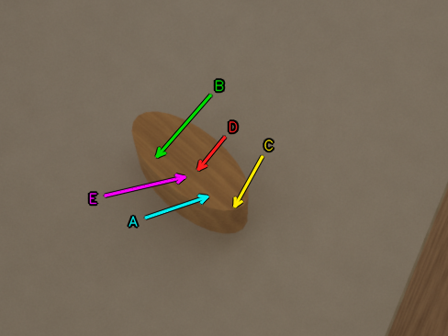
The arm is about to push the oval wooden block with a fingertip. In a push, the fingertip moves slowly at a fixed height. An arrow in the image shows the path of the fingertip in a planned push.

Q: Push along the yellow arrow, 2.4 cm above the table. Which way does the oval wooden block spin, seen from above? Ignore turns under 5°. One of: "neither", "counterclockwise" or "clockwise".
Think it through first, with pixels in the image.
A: The push goes from (262, 156) to (234, 206).
In the image, it goes mostly down.
The center of mass is at (190, 171). Projected to the push's height, it's at (189, 167).
The push's line passes right of the center of mass.
Pushing down, right of the center of mass, turns it clockwise.
Answer: clockwise
